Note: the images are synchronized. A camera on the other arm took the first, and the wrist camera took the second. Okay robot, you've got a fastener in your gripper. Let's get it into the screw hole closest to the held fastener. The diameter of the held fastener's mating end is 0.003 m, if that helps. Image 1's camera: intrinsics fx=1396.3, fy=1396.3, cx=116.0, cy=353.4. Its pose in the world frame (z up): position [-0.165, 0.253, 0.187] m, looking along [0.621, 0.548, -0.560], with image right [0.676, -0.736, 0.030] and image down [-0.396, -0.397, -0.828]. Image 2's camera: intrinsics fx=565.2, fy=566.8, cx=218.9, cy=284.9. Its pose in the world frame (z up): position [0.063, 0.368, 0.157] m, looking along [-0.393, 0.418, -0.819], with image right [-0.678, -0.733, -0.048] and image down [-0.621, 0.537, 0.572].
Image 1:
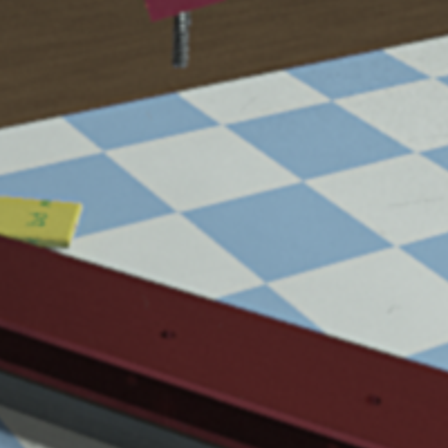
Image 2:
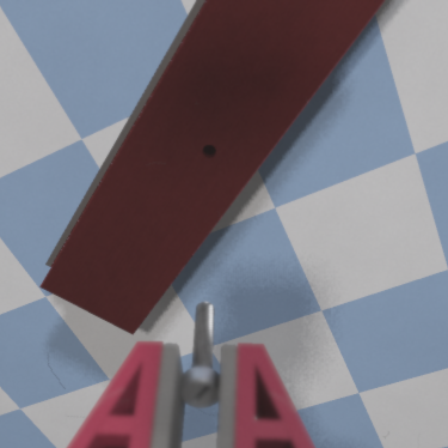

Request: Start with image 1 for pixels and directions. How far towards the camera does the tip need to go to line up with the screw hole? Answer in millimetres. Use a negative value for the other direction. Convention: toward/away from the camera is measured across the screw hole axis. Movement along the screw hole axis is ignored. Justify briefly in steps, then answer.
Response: Image 1: tip at [179, 64], screw hole at [167, 334]
Image 2: tip at [205, 308], screw hole at [209, 151]
Let g be the gap along the axis, d the offset away from image 1's camera, and s the offset to the right in image 1
s ≈ -0.9 mm
In image 1 it looks 50.7 mm out along the axis: 0.84 g + 0.55 d = 50.7
In image 2 it looks 3.5 mm across the axis (right is positive): -1.0 d - 0.02 s = 3.5
Solving: g = 62.6 mm, d = -3.5 mm
Answer: -3.5
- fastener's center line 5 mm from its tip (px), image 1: [180, 39]
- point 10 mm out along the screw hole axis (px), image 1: [170, 294]
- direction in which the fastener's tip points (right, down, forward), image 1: [-0.01, 0.81, 0.59]
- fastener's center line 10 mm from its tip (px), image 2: [202, 350]
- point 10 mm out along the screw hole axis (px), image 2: [206, 167]
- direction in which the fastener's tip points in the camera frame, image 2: [0.01, -0.59, 0.81]
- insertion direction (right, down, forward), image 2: [0.05, -0.57, 0.82]
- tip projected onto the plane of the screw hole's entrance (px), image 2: [222, 156]
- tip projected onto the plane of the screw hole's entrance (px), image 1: [163, 343]
